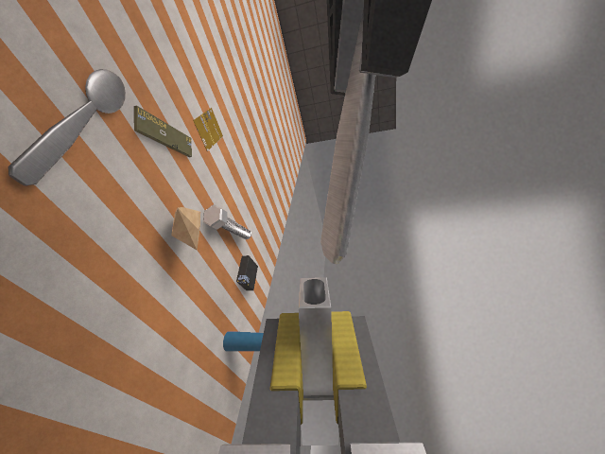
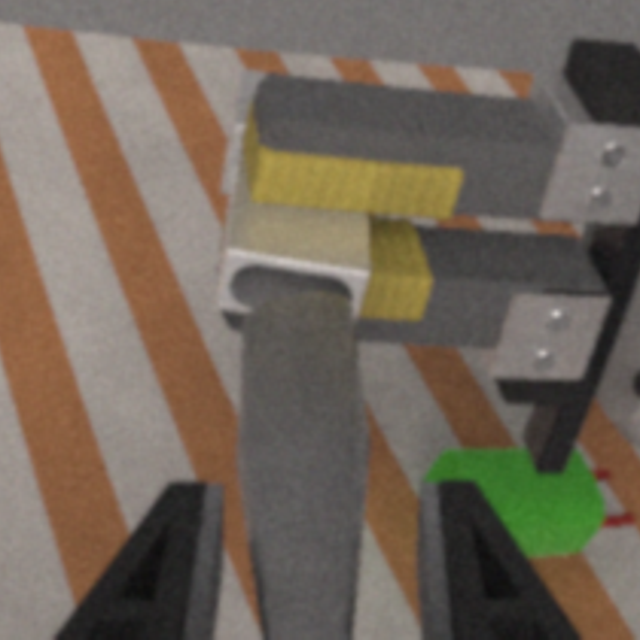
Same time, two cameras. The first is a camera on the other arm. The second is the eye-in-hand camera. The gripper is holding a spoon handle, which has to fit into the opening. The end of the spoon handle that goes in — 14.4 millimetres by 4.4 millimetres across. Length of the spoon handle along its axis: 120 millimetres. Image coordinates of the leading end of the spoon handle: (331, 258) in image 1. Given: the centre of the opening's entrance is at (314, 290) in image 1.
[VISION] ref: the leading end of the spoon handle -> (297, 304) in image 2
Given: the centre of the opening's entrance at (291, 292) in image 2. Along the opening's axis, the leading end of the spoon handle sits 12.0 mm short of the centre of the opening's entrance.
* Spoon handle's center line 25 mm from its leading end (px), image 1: (343, 186)
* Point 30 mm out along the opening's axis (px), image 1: (310, 208)
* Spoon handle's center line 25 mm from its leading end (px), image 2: (301, 391)
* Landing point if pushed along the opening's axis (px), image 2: (300, 256)
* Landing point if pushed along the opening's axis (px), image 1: (331, 290)

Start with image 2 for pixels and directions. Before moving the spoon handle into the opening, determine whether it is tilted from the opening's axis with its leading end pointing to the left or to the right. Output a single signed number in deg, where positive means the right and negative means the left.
-2.1

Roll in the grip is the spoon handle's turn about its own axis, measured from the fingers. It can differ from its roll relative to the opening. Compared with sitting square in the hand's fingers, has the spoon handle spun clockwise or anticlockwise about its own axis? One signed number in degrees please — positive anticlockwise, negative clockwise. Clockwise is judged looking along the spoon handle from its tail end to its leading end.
+9.8

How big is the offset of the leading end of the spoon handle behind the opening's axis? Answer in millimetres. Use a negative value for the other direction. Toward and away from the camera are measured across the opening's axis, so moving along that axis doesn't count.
-6.2

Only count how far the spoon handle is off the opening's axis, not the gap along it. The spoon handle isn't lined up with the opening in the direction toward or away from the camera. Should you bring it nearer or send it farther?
Farther

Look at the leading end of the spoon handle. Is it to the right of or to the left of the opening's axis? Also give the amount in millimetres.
Right, 1.0 mm

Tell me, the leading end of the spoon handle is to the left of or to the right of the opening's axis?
Right

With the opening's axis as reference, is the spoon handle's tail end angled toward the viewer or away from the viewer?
Toward

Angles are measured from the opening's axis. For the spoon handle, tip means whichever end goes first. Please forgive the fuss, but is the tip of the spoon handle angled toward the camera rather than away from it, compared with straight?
No

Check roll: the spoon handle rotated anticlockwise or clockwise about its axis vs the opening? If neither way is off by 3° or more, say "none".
Anticlockwise

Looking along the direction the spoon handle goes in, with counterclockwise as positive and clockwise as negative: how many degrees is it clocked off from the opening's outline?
21.3°
